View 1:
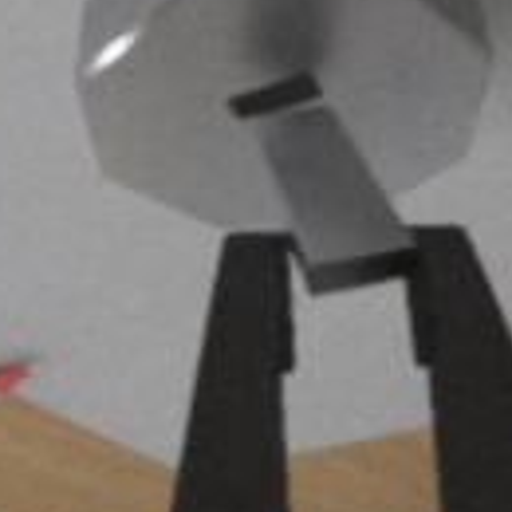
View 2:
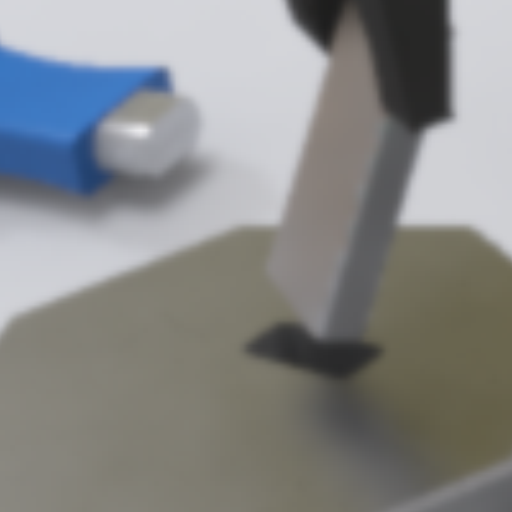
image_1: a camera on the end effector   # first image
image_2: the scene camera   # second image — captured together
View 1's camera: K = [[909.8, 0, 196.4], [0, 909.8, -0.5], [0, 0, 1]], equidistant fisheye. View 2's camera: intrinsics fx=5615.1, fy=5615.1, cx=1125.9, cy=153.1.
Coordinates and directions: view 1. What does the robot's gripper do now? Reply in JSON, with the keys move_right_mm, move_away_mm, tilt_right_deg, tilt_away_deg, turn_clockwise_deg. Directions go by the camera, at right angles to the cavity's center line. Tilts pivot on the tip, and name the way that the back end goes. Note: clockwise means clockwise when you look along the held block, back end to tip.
{"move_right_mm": -2.2, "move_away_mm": 0.4, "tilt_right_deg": -12, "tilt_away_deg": 22, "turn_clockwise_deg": -25}

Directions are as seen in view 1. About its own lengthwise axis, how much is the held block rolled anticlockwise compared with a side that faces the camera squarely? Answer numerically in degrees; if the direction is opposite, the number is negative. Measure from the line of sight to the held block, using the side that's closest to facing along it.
-21

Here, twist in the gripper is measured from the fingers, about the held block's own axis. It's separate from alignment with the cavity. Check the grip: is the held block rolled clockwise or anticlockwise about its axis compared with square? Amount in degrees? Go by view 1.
4° anticlockwise
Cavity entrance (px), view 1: (274, 98)
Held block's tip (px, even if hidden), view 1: (289, 126)
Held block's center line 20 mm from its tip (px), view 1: (320, 187)
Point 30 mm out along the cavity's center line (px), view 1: (284, 243)
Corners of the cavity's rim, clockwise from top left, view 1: (222, 99), (310, 71), (326, 96), (240, 123)
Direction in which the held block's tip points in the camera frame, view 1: [-0.16, -0.36, 0.92]
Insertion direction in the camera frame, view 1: [0.00, -0.71, 0.70]
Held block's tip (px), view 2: (313, 305)
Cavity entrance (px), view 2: (312, 350)
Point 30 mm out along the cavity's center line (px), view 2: (263, 126)
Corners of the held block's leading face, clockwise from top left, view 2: (266, 271), (310, 271), (361, 340), (316, 340)
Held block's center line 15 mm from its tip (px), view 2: (346, 196)
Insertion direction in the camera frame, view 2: [0.12, 0.87, 0.48]
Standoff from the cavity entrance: 6.8 mm
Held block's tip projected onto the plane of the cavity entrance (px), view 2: (324, 355)
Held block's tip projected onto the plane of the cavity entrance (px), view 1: (286, 95)

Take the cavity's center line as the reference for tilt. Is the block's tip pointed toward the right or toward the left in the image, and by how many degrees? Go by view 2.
Toward the left, 25°
